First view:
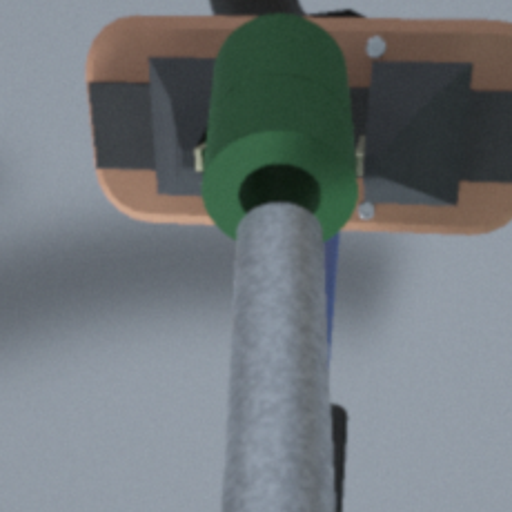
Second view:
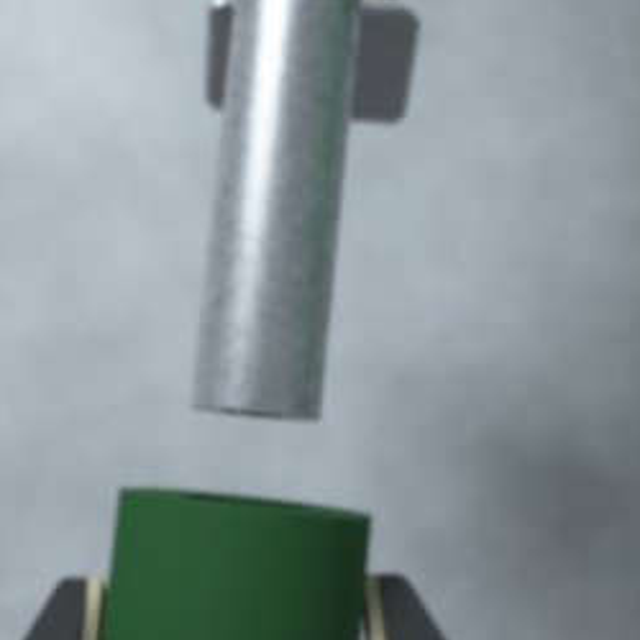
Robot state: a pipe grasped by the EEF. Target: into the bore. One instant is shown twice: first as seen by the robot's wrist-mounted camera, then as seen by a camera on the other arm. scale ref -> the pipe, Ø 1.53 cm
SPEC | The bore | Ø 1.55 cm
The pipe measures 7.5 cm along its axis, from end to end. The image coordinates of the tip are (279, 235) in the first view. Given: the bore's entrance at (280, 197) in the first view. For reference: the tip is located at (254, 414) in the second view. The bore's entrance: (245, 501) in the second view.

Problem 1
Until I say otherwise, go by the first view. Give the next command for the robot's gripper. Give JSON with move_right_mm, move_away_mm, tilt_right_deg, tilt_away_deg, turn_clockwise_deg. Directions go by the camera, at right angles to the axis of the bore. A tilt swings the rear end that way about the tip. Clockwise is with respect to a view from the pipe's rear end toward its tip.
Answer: {"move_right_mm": 0.0, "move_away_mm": 0.0, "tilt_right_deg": 0, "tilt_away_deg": 0, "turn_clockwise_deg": 0}
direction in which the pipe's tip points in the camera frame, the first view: [-0.01, -0.82, 0.58]
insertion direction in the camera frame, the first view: [-0.01, -0.82, 0.58]
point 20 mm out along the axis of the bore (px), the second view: (263, 330)
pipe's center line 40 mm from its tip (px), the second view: (289, 85)
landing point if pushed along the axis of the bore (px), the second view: (245, 501)
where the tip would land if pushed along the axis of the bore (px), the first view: (280, 197)
